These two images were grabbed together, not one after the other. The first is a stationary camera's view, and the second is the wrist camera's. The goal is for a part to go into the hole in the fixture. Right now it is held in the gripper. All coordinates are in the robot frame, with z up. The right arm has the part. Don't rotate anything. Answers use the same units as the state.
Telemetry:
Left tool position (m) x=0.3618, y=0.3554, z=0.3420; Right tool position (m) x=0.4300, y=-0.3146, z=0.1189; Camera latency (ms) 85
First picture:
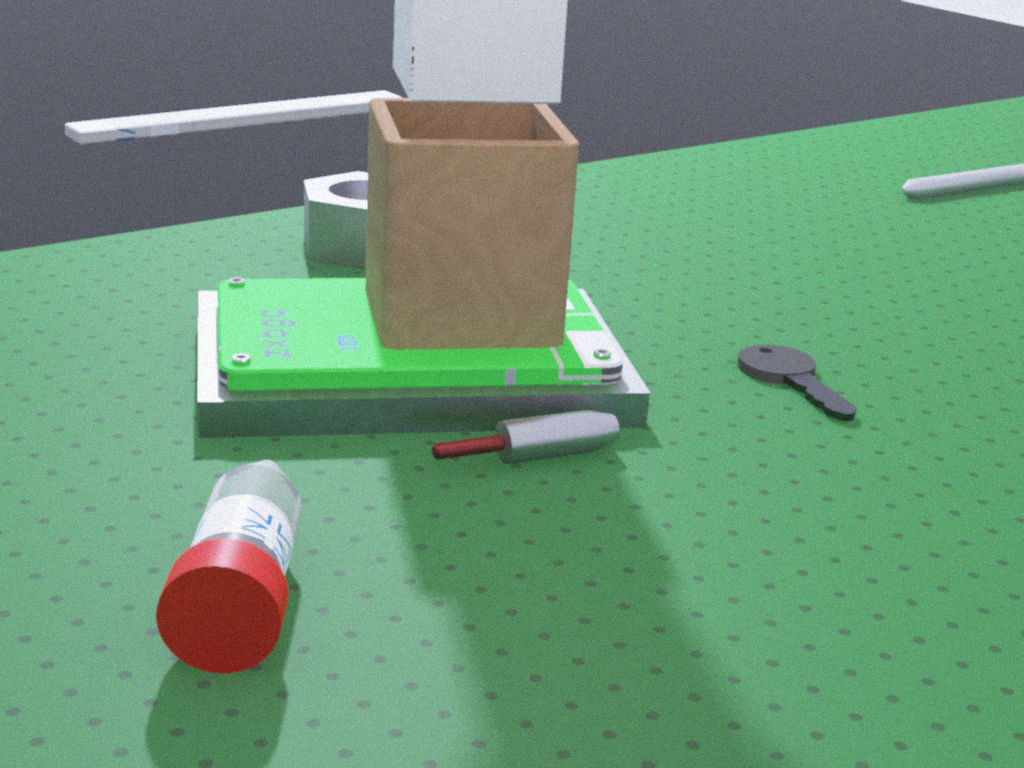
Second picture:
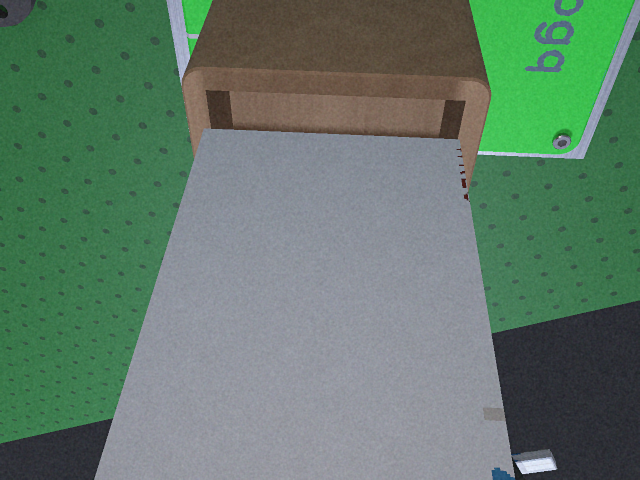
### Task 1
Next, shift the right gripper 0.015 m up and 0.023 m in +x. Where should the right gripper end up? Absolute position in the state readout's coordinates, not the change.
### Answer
x=0.4530, y=-0.3146, z=0.1339
